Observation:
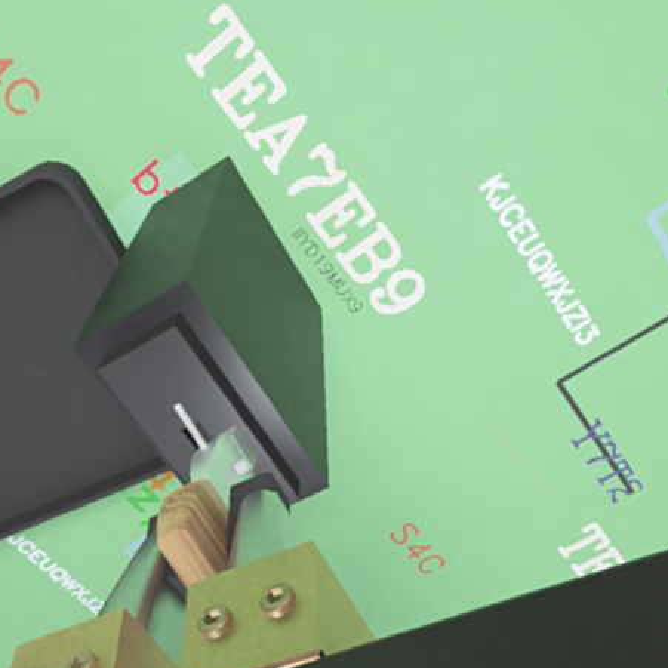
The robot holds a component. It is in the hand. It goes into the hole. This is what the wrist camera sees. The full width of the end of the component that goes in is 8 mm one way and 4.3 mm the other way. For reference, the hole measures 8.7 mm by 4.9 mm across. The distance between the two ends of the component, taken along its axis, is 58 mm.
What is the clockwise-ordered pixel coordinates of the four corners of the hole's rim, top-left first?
x=180, y=430, x=199, y=420, x=220, y=449, x=202, y=458
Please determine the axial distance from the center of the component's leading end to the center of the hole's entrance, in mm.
9.4
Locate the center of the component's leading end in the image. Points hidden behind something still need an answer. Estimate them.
x=239, y=443
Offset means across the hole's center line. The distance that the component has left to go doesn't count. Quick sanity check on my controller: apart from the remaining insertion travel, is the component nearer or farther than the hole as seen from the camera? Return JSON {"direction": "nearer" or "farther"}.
{"direction": "nearer"}
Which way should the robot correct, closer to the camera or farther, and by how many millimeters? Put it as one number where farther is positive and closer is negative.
+6.7 mm
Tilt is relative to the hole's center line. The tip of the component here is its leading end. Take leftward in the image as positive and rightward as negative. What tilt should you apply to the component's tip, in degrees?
6°
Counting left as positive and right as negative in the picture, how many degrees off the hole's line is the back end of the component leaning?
6°
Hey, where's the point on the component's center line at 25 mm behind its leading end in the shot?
x=221, y=483
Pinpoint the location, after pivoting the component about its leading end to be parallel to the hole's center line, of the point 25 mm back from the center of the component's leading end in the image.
x=229, y=517
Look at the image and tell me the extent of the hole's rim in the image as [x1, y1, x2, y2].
[180, 420, 220, 458]
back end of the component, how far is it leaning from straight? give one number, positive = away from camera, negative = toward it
-15°
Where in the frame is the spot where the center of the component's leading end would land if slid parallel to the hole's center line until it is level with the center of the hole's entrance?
x=242, y=420
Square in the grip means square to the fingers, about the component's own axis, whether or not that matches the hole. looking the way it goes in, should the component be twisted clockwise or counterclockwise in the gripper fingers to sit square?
clockwise
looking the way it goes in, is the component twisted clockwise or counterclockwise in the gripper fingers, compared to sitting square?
counterclockwise
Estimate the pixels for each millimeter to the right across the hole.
4.5
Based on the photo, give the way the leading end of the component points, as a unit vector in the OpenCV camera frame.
[0.10, -0.30, 0.95]
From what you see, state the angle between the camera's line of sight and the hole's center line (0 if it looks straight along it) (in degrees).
33
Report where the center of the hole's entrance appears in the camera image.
x=200, y=439
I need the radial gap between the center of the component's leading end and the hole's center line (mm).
10.7
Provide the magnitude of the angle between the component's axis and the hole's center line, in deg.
16
